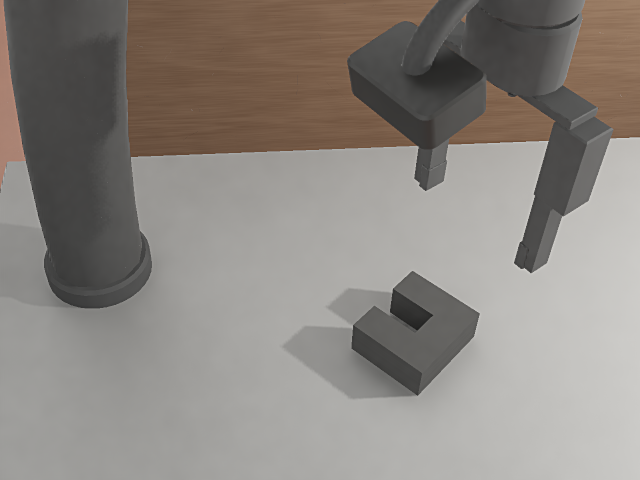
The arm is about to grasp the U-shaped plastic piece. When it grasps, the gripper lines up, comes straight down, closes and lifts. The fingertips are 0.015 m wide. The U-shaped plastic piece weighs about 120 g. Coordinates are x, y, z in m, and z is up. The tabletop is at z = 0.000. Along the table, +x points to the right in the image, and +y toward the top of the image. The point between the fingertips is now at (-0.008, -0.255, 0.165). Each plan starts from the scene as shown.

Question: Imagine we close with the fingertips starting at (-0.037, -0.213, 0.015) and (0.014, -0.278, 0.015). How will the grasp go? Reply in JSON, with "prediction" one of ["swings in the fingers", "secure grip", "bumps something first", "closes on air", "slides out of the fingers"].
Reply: {"prediction": "bumps something first"}

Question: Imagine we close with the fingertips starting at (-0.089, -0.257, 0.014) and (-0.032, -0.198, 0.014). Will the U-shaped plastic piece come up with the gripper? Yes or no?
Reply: No

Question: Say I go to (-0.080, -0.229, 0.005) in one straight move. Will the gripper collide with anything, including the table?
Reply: Yes

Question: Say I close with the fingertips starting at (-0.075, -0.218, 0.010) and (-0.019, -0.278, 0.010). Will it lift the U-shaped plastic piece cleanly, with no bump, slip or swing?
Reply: Yes.

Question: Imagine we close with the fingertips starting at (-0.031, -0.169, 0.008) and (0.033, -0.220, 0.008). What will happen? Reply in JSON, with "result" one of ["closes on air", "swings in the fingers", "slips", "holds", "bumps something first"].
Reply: {"result": "closes on air"}

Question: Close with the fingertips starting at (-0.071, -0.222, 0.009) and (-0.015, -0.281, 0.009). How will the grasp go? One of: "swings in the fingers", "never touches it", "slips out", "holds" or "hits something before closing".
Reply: holds

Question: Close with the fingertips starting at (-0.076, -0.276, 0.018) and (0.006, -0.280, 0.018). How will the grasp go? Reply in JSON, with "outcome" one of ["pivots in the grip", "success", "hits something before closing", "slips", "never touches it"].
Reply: {"outcome": "slips"}

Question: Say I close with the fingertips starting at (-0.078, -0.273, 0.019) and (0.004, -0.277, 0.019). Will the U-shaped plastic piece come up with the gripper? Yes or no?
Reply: No

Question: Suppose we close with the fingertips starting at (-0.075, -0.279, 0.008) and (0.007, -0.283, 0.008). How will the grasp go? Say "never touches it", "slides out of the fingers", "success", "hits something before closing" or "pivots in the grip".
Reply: slides out of the fingers

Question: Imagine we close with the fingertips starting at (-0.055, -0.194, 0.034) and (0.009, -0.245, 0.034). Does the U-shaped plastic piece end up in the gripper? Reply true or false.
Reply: false

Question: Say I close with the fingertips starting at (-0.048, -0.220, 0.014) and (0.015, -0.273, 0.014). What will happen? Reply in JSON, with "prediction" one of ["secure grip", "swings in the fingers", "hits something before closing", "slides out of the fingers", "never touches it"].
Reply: {"prediction": "secure grip"}

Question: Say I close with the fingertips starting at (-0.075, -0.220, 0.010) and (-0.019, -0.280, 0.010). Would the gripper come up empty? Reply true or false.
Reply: false

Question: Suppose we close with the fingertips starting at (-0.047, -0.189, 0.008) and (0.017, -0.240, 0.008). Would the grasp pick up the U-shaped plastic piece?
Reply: Yes

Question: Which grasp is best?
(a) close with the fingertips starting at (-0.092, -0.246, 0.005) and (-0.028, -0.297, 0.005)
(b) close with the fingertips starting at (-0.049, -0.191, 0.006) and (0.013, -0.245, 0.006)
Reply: (b)
